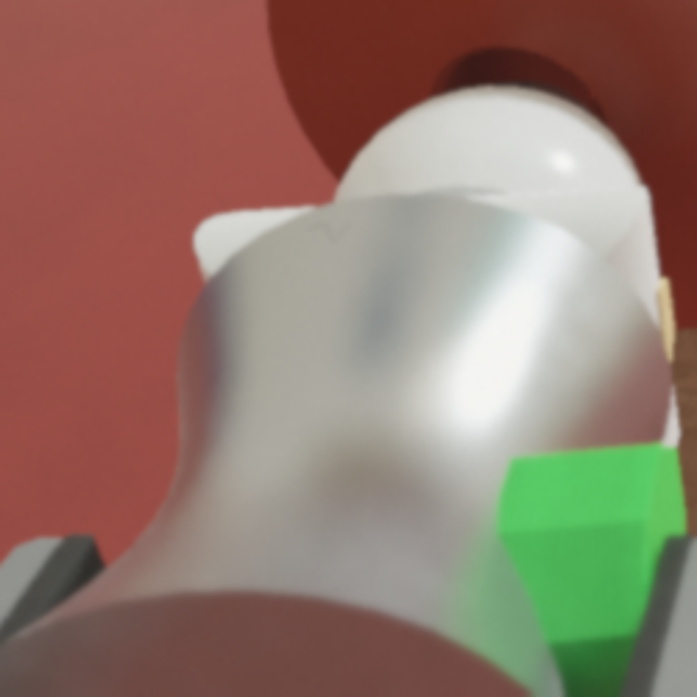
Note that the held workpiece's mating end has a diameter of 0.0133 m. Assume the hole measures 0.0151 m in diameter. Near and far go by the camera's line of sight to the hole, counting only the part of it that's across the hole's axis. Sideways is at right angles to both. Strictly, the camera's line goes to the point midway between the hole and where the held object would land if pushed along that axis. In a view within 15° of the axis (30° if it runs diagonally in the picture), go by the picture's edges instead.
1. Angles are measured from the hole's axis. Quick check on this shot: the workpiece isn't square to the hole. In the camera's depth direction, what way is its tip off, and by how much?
Away from the camera, 10°
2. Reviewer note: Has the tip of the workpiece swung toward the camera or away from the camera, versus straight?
The tip has swung 10° away from the camera.
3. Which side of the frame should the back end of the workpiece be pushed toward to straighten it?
Left
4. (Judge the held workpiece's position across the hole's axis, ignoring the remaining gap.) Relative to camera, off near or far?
Near
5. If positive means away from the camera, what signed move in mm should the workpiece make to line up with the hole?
+1.3 mm
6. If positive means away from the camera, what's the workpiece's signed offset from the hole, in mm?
-1.3 mm
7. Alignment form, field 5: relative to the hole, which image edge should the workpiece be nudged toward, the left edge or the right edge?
Left edge
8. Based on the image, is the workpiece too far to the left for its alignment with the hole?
No
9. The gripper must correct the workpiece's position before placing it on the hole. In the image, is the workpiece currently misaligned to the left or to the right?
To the right
